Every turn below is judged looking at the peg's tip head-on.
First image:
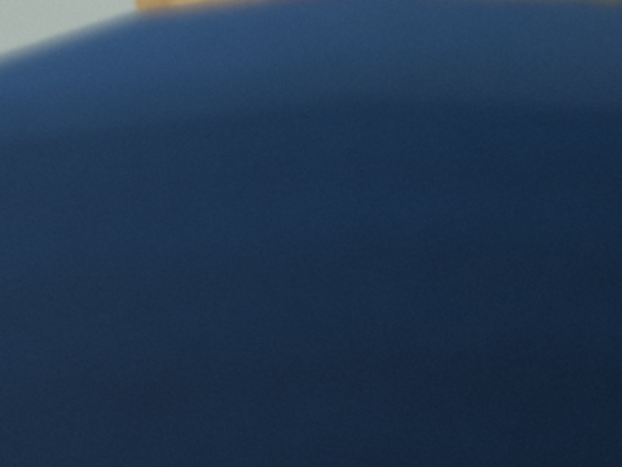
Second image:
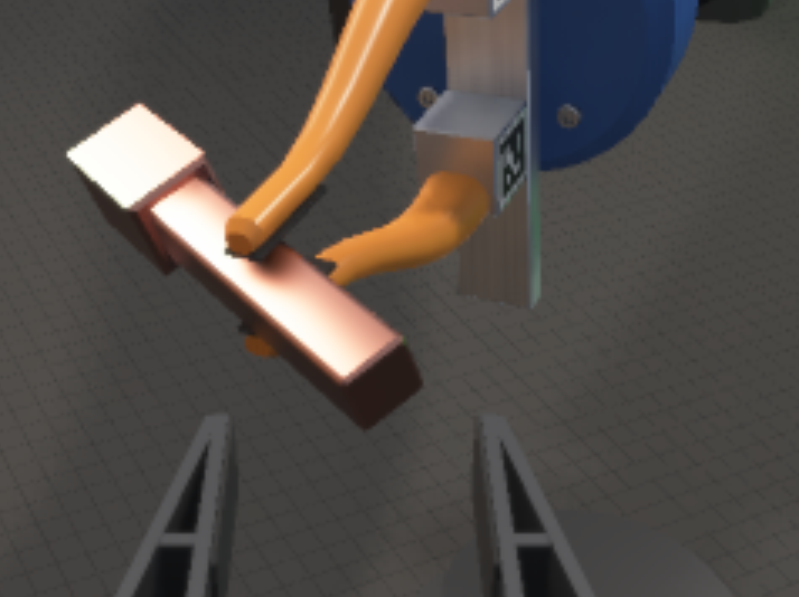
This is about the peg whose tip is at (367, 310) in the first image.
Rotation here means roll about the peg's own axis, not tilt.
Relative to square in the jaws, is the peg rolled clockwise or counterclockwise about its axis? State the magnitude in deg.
Counterclockwise, 15.3°

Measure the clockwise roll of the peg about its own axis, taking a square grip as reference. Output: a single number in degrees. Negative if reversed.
-15.3
